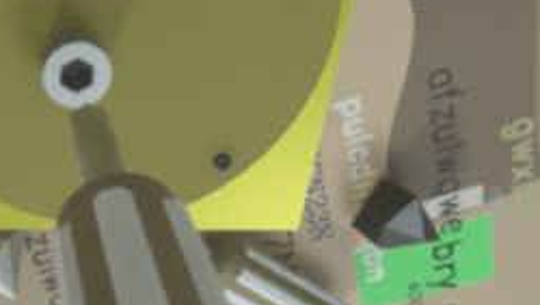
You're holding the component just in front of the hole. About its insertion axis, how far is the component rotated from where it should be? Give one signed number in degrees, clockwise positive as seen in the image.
-9°
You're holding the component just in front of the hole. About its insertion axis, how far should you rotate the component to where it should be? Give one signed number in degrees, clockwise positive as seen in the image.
+9°
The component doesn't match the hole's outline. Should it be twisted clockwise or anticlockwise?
clockwise
